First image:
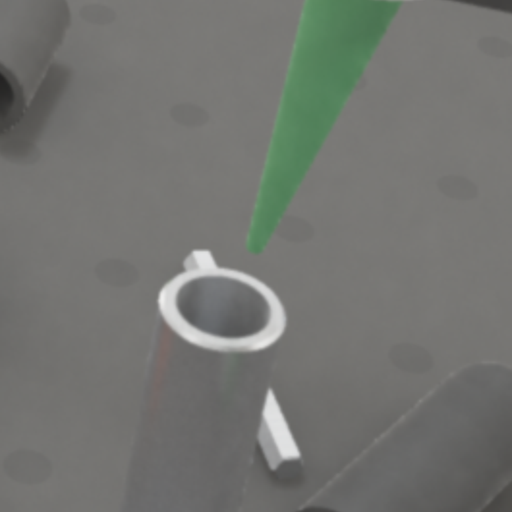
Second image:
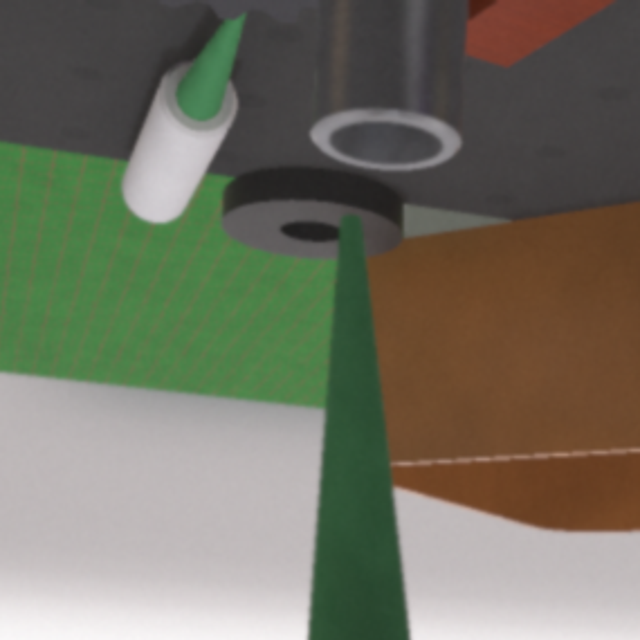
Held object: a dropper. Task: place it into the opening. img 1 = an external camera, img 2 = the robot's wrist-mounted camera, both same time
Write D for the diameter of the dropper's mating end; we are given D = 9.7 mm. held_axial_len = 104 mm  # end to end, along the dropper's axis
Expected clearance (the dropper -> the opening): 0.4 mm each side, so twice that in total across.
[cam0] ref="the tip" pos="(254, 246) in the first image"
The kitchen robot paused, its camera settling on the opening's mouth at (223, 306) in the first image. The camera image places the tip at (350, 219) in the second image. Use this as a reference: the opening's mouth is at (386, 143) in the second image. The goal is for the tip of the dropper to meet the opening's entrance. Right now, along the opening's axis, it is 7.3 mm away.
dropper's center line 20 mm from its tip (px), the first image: (304, 119)
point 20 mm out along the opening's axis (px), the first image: (255, 159)
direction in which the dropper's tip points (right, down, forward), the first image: [-0.14, 0.67, 0.73]
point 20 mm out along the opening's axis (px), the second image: (374, 361)
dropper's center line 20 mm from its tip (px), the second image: (354, 427)
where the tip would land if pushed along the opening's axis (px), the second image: (355, 140)
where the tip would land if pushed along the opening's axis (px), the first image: (243, 298)

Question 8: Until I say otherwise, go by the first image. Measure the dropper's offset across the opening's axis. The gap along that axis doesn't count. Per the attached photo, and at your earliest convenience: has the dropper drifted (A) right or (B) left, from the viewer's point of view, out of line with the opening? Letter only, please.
A

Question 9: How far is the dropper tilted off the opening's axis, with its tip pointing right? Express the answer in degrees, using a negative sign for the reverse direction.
-6

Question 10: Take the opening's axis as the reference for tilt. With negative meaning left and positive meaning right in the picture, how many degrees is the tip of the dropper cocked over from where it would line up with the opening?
-6°

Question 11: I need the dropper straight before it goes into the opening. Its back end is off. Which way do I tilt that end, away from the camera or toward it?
Away from the camera.

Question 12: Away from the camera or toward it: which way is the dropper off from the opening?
away

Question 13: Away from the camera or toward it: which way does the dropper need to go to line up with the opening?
toward
